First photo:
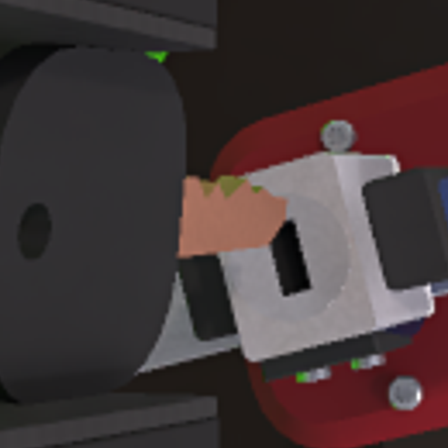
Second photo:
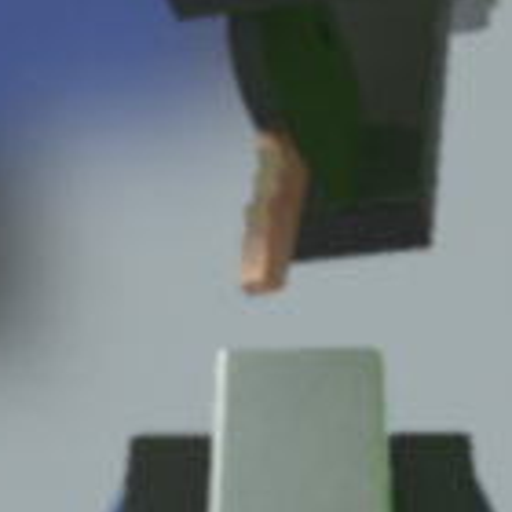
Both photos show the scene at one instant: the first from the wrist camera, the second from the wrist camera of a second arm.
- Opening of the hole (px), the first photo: (288, 257)
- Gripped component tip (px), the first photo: (274, 207)
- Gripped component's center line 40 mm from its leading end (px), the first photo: (16, 228)
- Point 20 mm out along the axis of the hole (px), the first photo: (213, 266)
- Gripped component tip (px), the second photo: (254, 288)
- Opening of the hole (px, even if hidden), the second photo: (301, 420)
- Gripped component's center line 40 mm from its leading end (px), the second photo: (308, 35)
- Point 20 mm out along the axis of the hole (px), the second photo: (300, 265)
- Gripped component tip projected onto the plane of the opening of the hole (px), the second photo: (251, 388)
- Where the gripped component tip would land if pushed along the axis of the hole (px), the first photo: (317, 205)

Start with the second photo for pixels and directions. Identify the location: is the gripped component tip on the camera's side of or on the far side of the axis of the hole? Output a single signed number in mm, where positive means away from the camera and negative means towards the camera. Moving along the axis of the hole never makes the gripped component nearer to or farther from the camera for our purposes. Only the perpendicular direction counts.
-4.0

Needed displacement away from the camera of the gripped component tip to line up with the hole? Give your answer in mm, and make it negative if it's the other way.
+4.0

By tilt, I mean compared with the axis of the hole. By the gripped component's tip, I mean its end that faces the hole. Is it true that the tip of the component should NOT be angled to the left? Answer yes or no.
yes

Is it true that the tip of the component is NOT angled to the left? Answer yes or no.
no

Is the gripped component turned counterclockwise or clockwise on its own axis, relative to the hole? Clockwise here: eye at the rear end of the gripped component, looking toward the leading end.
Clockwise

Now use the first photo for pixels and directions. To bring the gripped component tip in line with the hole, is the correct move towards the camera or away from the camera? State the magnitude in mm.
Away, 3.3 mm

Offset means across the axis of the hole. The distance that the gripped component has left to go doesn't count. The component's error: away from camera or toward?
Toward the camera.

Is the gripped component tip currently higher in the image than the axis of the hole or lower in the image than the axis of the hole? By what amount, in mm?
Higher, 4.8 mm
